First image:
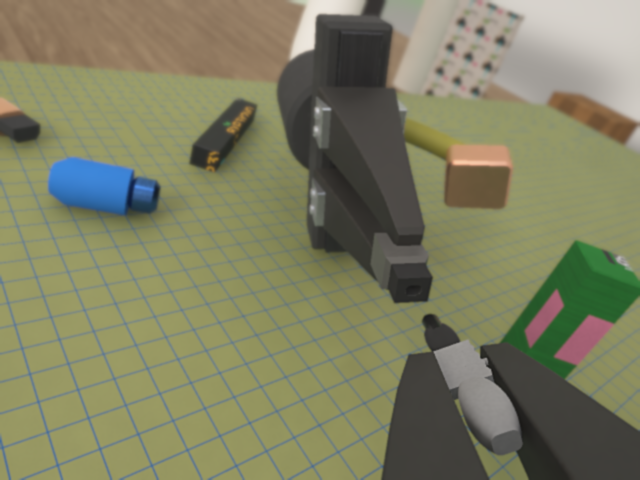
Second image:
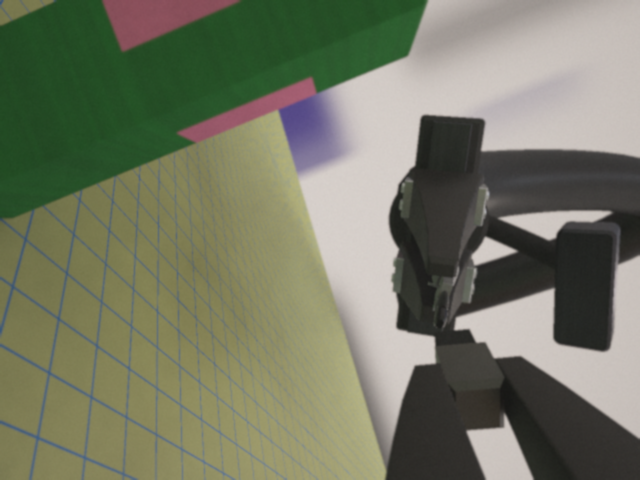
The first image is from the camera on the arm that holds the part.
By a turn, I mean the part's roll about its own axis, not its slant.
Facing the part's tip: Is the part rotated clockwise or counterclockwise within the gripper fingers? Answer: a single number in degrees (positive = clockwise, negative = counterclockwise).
11.3

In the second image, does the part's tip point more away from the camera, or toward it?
Toward

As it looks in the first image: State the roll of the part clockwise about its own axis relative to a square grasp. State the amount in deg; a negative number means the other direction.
-11.3
